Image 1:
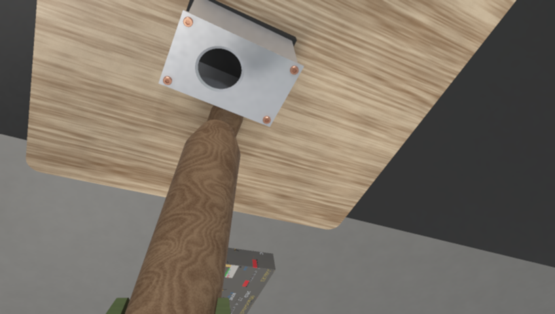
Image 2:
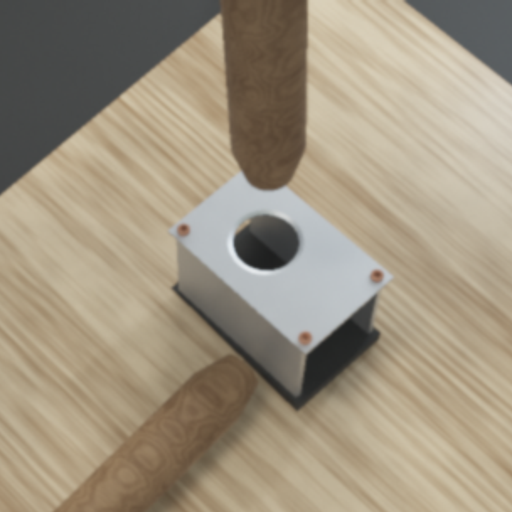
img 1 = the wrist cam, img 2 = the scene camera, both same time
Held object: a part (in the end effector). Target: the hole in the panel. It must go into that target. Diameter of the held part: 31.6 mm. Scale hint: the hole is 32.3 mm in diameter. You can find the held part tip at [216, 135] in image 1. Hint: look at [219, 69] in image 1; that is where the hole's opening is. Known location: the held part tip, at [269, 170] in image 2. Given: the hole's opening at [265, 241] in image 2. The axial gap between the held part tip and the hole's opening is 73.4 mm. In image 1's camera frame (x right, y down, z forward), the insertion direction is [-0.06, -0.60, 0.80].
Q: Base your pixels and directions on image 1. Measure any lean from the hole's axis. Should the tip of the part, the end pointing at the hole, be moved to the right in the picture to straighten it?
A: No
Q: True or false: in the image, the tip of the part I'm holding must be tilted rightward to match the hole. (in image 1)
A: False
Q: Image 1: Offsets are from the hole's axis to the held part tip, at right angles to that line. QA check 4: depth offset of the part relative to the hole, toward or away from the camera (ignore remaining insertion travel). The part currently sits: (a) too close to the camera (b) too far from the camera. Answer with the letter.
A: b
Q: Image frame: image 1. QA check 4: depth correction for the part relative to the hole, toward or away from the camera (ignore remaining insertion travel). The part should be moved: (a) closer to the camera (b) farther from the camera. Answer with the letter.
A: a
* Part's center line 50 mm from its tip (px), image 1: [203, 191]
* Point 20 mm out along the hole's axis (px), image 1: [218, 81]
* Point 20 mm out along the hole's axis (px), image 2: [267, 219]
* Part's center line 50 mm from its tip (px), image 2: [266, 95]
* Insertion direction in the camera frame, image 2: [0.07, 0.42, 0.90]
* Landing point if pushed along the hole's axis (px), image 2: [263, 259]
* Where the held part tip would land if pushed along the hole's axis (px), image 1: [223, 81]
